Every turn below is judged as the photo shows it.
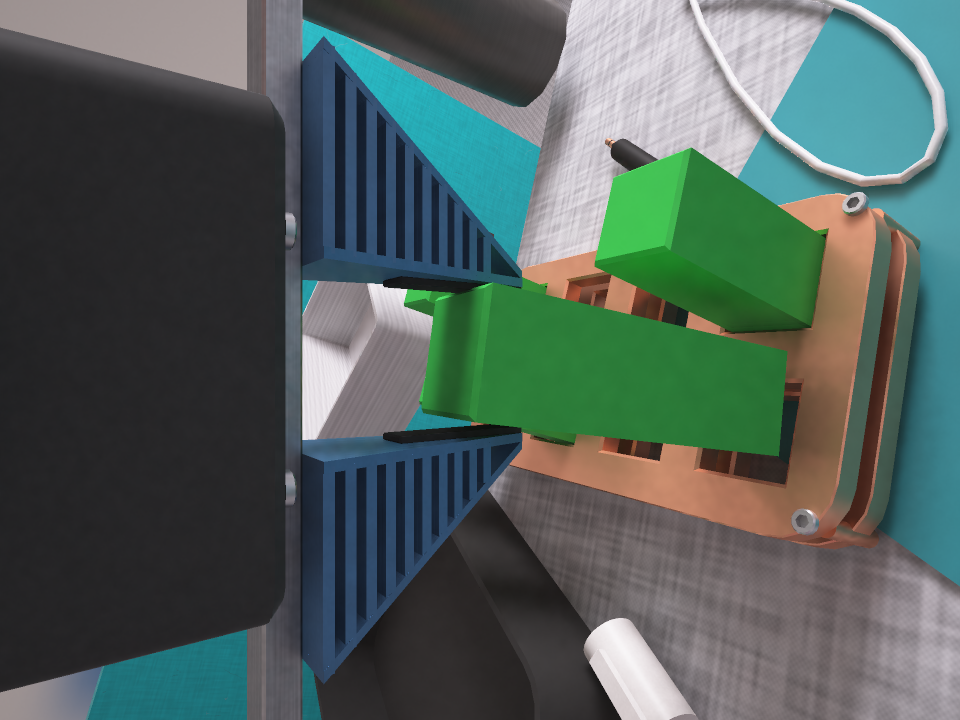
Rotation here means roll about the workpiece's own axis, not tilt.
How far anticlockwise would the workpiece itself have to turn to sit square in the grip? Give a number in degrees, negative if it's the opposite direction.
-1
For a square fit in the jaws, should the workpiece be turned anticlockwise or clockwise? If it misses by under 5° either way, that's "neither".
neither
